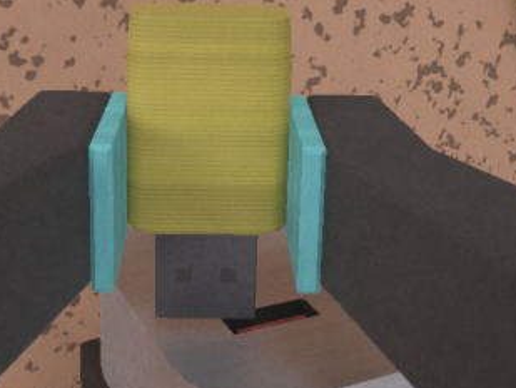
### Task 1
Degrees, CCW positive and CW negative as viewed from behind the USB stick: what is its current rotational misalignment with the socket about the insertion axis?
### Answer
-24°

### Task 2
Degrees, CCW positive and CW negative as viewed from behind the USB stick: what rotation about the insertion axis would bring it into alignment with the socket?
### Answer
24°

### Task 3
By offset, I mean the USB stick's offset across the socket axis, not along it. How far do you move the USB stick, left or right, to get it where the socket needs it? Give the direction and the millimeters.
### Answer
8 mm right

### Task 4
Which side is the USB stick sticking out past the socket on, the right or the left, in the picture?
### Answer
left

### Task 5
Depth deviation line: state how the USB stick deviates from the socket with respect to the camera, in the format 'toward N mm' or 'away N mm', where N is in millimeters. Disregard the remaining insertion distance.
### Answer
toward 3 mm

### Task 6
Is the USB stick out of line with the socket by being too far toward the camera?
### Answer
Yes
